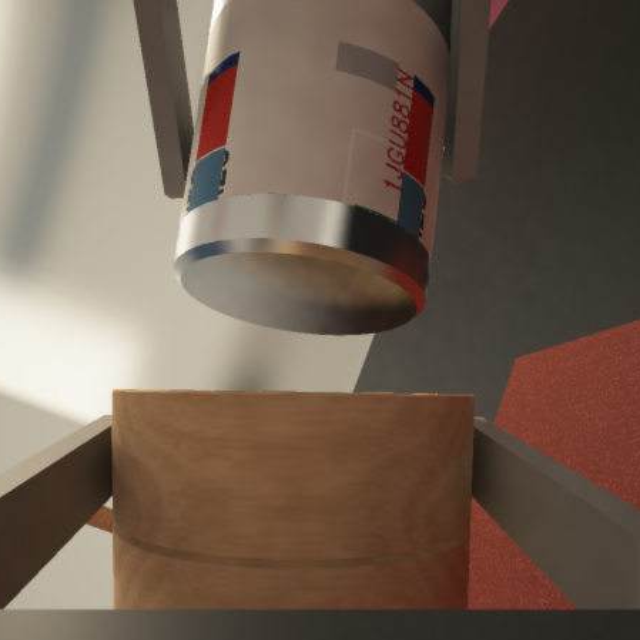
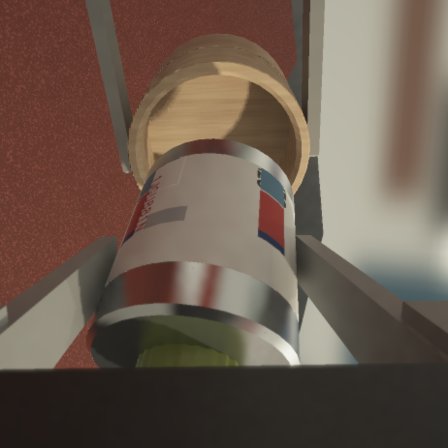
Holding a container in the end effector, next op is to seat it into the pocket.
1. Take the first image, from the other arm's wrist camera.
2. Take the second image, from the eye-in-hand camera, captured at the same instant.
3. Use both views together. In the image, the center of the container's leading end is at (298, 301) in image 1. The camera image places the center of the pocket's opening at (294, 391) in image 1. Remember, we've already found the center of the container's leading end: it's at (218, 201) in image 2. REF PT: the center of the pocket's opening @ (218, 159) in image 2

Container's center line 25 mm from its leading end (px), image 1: (311, 207)
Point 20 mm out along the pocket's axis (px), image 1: (295, 306)
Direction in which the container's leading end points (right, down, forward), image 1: [-0.13, 0.99, -0.10]
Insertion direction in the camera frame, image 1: [-0.01, 1.00, 0.06]
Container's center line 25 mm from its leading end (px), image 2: (211, 244)
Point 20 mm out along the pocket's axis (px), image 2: (218, 179)
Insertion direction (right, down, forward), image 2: [0.01, -0.61, 0.79]
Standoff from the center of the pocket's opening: 23 mm
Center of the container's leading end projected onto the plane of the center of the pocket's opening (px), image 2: (218, 176)
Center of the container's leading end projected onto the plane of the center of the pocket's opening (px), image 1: (297, 391)
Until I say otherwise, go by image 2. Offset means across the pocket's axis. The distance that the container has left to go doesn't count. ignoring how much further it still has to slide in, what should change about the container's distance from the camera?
make it closer
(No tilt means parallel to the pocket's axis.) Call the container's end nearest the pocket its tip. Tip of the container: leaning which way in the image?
Right
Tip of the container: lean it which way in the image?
Left
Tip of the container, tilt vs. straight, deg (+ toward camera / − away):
10°
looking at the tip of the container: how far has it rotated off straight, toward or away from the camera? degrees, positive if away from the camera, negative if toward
-10°
